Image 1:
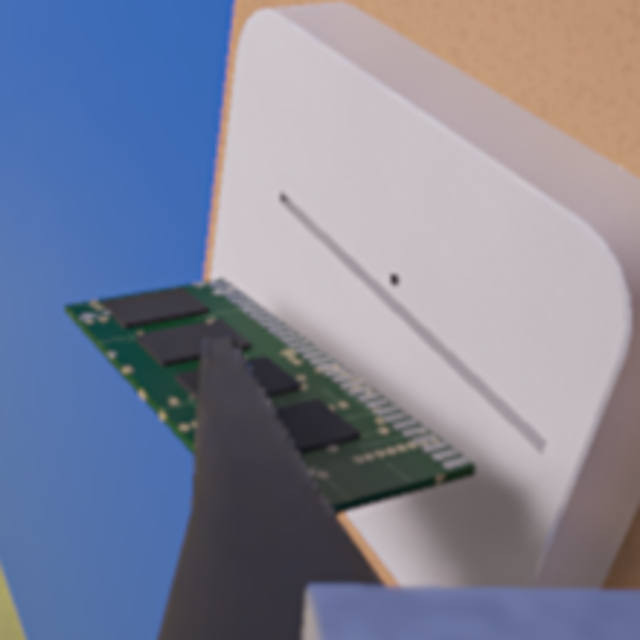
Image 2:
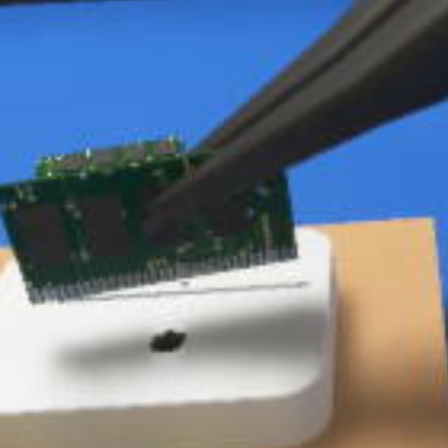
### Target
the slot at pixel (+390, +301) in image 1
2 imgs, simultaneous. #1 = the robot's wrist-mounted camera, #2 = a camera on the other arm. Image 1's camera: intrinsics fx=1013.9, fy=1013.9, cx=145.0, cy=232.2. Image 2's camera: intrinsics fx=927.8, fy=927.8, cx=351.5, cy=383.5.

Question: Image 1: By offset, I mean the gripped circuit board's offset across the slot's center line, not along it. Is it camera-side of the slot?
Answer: No.

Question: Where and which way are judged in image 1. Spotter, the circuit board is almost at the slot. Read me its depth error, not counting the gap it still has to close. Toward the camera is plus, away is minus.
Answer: -6.4 mm

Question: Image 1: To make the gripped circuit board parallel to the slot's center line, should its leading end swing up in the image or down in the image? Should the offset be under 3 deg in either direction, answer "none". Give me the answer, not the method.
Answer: none

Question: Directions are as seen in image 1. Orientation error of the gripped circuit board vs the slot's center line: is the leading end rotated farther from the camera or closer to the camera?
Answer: farther

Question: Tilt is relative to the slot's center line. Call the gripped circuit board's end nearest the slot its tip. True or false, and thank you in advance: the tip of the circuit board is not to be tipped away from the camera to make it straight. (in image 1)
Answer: True

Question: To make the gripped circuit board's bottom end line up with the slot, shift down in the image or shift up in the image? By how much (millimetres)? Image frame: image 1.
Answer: up, 6.2 mm

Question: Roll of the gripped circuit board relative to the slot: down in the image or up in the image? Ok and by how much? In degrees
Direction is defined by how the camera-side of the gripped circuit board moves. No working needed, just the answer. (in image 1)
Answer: up, 12 deg

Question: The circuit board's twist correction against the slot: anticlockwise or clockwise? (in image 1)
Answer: The twist correction is clockwise.
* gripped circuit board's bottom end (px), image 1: [327, 358]
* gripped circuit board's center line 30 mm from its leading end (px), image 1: [148, 397]
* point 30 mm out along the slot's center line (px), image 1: [213, 342]
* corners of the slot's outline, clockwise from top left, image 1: [282, 191], [544, 438], [539, 452], [280, 203]
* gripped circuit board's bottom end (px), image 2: [167, 280]
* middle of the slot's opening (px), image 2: [182, 292]
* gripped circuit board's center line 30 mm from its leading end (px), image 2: [139, 165]
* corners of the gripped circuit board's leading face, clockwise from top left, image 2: [37, 301], [293, 257], [294, 260], [36, 305]
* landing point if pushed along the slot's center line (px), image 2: [175, 312]
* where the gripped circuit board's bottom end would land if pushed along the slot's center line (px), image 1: [378, 346]

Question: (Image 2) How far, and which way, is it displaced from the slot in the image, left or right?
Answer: 3.0 mm left
